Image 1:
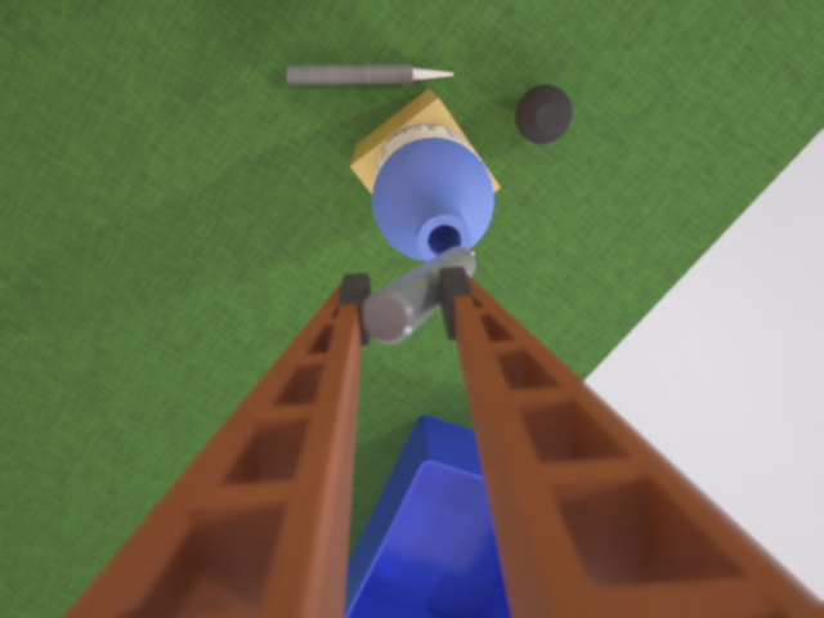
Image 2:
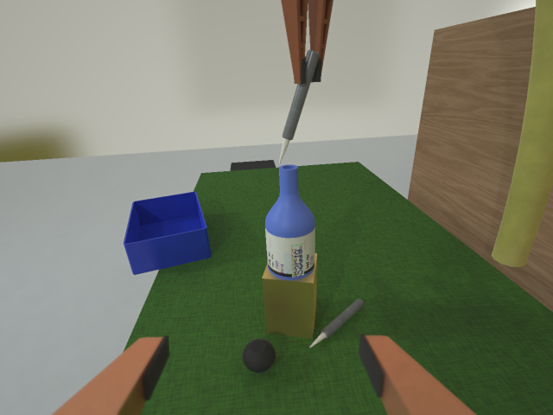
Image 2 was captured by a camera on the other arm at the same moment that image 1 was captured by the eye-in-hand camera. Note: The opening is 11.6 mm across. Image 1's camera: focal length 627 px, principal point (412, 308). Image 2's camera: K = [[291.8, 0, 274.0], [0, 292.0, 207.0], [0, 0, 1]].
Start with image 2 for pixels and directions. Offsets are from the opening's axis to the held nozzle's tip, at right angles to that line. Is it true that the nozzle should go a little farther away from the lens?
Yes

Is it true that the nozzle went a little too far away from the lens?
No

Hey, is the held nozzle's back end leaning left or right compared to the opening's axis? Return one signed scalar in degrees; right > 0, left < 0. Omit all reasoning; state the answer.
+19

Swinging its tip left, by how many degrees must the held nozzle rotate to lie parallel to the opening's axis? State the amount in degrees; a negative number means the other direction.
-19

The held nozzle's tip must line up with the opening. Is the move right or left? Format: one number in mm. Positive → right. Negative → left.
+8.5

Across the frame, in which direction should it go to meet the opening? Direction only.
right

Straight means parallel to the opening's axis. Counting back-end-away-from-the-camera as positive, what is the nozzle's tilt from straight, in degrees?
4 degrees

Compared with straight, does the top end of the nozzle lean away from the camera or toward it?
away
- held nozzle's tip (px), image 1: (472, 253)
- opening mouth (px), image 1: (444, 241)
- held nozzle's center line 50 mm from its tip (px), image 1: (440, 277)
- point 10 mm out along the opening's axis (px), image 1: (447, 249)
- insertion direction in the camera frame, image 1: [-0.03, -0.38, 0.92]
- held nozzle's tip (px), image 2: (279, 163)
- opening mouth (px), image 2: (288, 167)
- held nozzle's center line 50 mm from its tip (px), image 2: (295, 110)
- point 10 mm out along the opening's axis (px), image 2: (288, 157)
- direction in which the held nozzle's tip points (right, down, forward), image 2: [-0.29, 0.90, 0.34]
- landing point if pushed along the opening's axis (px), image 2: (279, 168)
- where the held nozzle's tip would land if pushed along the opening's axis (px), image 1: (470, 248)

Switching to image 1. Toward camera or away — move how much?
5.7 mm toward the camera.

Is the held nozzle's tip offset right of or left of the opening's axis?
right

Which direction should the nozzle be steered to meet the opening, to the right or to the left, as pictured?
It should be steered to the left.
